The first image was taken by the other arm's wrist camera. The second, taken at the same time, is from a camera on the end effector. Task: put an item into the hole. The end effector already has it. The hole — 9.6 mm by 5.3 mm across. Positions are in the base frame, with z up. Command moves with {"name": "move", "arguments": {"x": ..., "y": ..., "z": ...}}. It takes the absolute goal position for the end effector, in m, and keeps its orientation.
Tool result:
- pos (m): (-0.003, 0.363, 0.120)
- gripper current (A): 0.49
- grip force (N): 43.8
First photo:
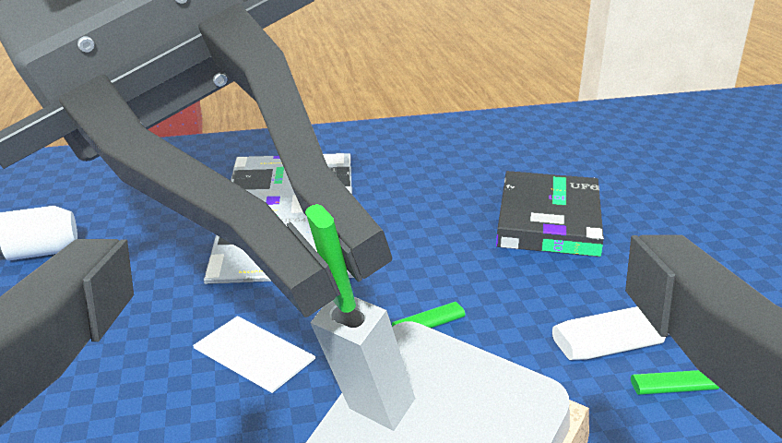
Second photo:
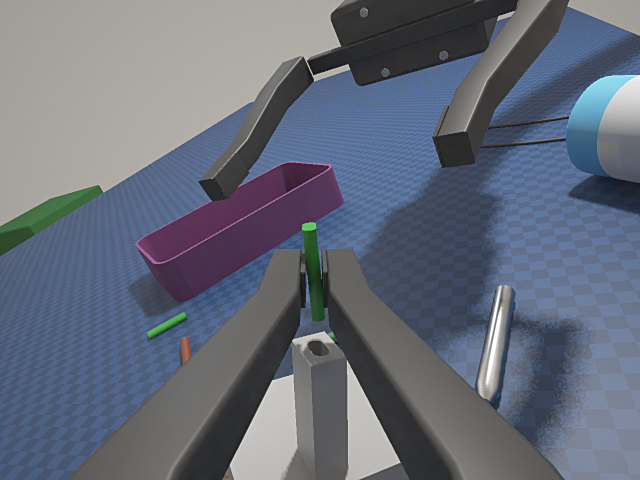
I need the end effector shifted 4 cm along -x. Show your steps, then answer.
Now at (-0.003, 0.363, 0.120)
Move by (-0.040, 0.000, 0.000)
x: -0.003 - 0.040 = -0.043
y: 0.363 + 0.000 = 0.363
z: 0.120 + 0.000 = 0.120
Answer: {"name": "move", "arguments": {"x": -0.043, "y": 0.363, "z": 0.120}}
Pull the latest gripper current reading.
0.49 A
